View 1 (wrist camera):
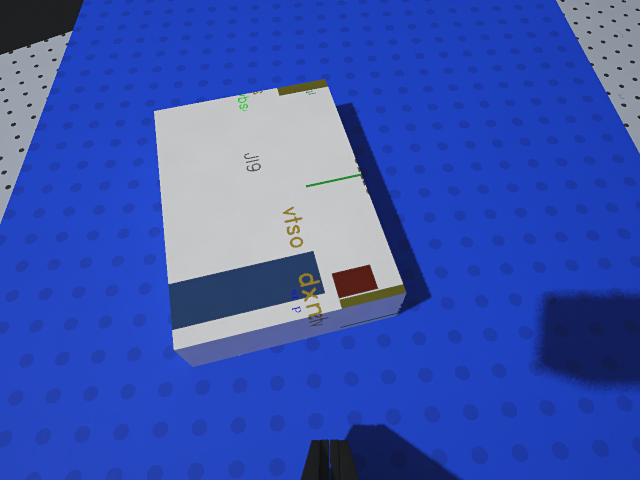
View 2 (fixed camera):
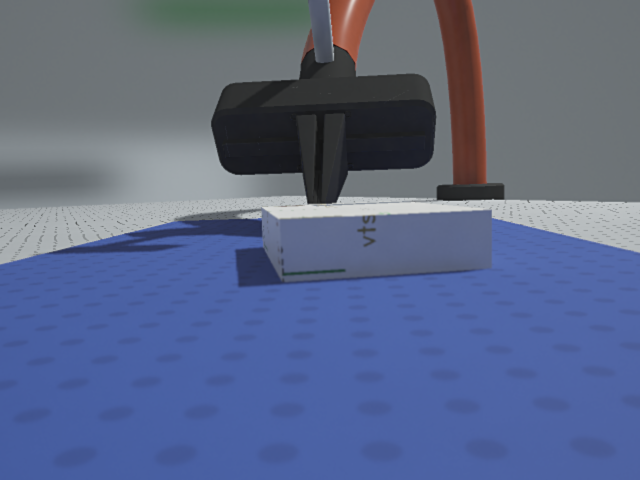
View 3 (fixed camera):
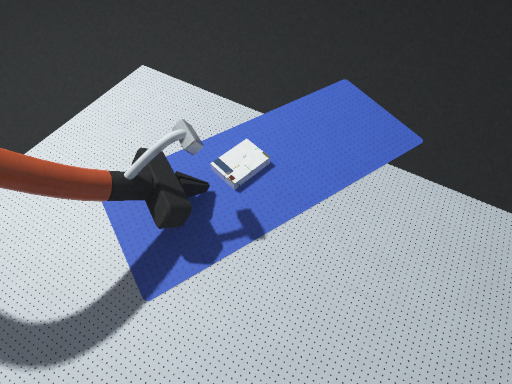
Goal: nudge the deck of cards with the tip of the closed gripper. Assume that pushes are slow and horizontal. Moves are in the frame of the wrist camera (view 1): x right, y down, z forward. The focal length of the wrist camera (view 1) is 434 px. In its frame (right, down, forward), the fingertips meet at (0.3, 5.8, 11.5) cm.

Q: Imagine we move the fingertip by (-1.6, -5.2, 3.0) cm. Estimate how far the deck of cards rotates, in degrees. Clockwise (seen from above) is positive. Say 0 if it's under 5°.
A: 0

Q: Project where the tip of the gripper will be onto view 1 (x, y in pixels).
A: (280, 259)

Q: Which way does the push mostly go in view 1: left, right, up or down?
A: up

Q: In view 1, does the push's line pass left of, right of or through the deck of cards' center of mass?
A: Through it

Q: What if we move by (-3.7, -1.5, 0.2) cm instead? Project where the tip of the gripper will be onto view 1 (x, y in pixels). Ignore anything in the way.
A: (191, 401)
